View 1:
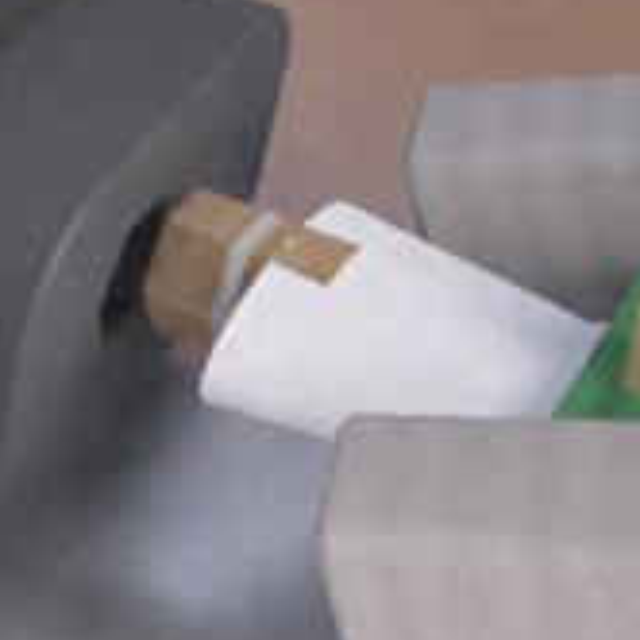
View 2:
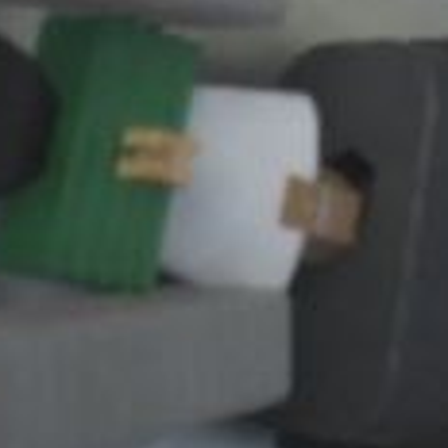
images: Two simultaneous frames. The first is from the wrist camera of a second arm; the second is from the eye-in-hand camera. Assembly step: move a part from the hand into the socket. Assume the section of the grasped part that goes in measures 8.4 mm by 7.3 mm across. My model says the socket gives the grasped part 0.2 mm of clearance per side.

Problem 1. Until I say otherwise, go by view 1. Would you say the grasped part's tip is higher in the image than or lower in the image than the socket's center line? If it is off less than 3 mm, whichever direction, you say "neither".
neither
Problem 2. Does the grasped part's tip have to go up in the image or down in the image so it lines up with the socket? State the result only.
Down
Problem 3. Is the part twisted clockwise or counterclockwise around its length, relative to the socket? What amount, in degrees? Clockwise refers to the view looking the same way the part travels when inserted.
Clockwise, 1 degree
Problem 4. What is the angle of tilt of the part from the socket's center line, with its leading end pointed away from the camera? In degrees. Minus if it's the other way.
+4
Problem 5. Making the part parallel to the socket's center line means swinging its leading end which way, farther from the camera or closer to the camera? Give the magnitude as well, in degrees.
Closer, 4 degrees
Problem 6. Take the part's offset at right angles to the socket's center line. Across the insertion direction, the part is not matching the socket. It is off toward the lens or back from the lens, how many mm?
Back from the lens, 1.8 mm.
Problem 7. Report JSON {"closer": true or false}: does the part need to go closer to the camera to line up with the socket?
{"closer": true}
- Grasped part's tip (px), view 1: (174, 257)
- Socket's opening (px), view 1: (134, 270)
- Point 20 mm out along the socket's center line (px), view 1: (521, 444)
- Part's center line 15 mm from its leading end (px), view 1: (458, 367)
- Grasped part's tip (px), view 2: (327, 218)
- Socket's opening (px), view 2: (341, 193)
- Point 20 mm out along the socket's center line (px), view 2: (152, 149)
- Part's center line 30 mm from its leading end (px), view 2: (44, 137)
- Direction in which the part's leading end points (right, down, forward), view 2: [0.55, 0.23, 0.80]
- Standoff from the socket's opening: 1.2 mm
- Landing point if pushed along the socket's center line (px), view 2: (338, 220)
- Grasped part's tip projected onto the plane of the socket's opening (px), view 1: (153, 247)
